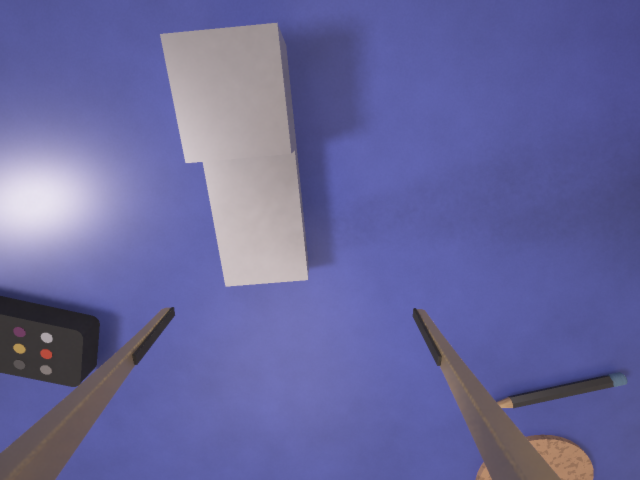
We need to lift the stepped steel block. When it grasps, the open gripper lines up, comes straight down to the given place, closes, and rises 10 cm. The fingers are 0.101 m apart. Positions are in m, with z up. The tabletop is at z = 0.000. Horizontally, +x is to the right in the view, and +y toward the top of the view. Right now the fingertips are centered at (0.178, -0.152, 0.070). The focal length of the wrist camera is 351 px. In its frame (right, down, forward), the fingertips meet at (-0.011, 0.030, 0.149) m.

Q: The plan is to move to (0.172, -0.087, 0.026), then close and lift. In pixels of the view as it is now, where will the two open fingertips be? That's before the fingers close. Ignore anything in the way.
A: (181, 148) and (387, 150)

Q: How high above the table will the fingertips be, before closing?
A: 0.026 m

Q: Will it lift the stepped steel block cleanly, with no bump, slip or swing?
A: Yes
